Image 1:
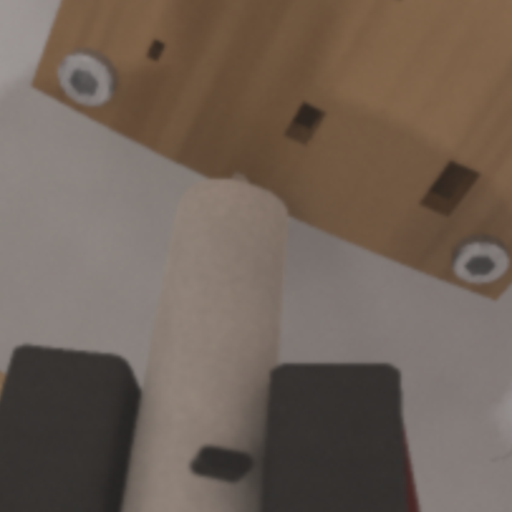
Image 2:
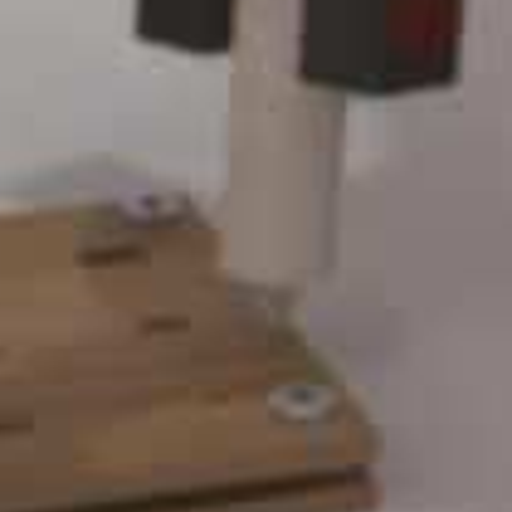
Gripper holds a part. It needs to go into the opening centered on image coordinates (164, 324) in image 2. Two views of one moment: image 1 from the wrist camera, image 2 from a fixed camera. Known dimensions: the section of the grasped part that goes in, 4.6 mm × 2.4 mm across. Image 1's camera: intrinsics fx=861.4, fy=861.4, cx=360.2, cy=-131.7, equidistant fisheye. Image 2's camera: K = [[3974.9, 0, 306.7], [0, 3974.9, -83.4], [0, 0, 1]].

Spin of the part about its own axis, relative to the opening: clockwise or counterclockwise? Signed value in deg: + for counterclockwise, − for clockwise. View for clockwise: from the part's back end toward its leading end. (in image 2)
3

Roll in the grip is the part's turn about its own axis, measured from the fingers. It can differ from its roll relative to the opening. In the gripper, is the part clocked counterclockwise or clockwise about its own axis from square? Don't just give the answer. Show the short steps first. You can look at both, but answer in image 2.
Across its leading end, its midline runs from [263, 323] to [281, 322]
Square in the fingers, that would run from [265, 324] to [279, 321]
So it's rolled about 24° clockwise
So: clockwise

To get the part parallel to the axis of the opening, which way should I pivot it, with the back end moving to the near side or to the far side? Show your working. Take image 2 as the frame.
If it were straight, the part would be seen about 64° from end-on
It's seen about 75° from end-on
Its back end leans 75 - 64 = 11° to the far side, so its leading end points to the near side
So: near side

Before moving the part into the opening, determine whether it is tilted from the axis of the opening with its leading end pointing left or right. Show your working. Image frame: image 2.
Leading end at [272, 322]
30 mm back along its center line: [294, 19]
If it were straight, that would be at [282, 34]
The difference has a component of 12.1 px right
At about 10.53 px/mm, that's 12.1 / 10.53 = 1.1 mm
Its back end leans asin(1.1 / 30) = 2° that way, so its leading end points left
So: left
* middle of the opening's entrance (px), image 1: [304, 124]
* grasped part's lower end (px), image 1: [236, 179]
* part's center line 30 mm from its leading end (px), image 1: [203, 436]
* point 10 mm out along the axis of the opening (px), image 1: [288, 185]
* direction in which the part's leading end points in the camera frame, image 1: [-0.01, -0.45, 0.89]
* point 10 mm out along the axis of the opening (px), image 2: [166, 230]
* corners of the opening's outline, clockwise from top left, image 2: [136, 321], [183, 315], [191, 327], [144, 333]
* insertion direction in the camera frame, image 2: [-0.03, 0.94, 0.34]
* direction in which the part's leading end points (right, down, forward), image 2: [-0.07, 0.98, 0.16]
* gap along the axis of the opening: 0.3 mm
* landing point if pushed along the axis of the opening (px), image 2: [272, 325]
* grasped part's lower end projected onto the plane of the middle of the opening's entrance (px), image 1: [237, 177]

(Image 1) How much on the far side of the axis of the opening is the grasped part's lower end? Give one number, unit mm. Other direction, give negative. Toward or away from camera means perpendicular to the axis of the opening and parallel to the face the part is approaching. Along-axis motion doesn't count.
9.3

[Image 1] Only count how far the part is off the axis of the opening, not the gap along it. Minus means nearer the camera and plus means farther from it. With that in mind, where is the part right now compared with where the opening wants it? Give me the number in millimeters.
+9.3 mm
